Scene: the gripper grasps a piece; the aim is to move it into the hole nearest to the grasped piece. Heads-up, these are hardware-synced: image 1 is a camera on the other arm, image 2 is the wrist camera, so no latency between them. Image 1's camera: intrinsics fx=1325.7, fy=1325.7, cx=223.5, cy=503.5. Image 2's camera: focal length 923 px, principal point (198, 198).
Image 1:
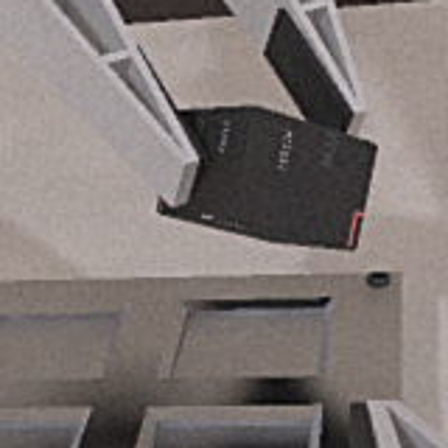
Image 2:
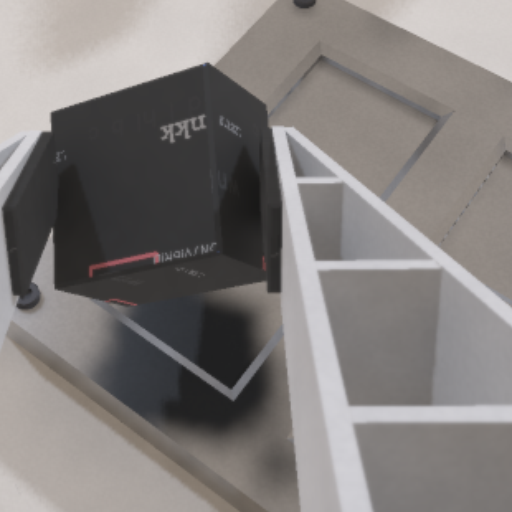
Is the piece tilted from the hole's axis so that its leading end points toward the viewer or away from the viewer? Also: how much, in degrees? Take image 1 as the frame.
toward, 28°
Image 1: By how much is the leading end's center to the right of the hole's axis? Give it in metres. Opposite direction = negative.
0.0028
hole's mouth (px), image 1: (248, 335)
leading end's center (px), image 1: (254, 233)
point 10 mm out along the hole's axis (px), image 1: (245, 295)
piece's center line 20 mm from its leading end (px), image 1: (273, 137)
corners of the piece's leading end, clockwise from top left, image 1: (159, 215), (233, 221), (351, 251), (272, 243)
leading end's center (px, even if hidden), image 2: (197, 208)
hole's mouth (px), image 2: (214, 280)
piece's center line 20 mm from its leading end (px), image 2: (135, 180)
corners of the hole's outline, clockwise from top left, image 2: (198, 187), (324, 265), (231, 386), (102, 296)
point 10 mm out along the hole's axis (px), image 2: (212, 256)
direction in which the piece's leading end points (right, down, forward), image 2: [0.50, 0.23, 0.84]
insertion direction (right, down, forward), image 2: [0.04, 0.54, 0.84]
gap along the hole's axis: 0.0245 m
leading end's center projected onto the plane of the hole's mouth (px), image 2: (203, 272)
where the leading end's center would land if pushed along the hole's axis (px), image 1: (261, 336)
